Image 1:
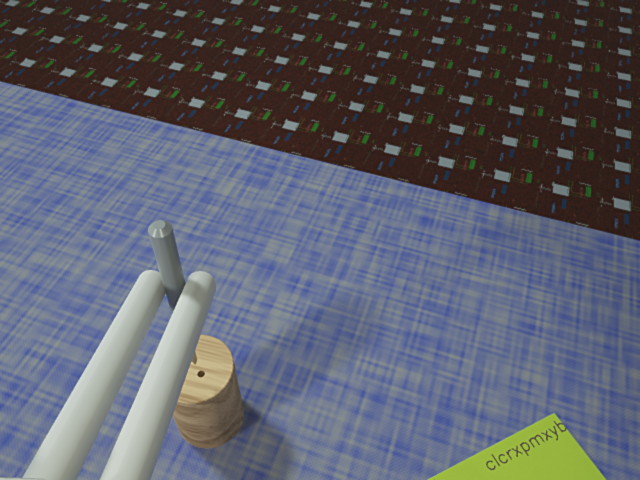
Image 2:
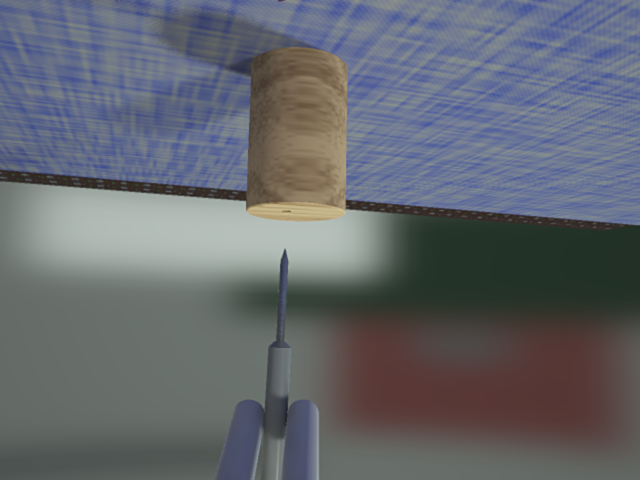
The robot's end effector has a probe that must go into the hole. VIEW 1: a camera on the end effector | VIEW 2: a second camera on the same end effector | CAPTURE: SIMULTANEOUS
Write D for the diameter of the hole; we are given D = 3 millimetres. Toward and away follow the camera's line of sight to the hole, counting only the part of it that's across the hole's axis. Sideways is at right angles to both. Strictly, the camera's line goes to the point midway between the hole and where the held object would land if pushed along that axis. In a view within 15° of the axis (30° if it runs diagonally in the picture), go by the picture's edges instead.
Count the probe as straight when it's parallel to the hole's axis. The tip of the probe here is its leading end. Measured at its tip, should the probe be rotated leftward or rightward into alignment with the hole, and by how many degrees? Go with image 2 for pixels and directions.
Leftward, 2°
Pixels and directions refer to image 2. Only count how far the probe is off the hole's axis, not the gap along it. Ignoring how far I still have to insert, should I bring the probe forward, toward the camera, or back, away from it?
I should bring it back.
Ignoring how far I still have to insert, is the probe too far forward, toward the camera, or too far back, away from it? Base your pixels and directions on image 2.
It's too far forward.
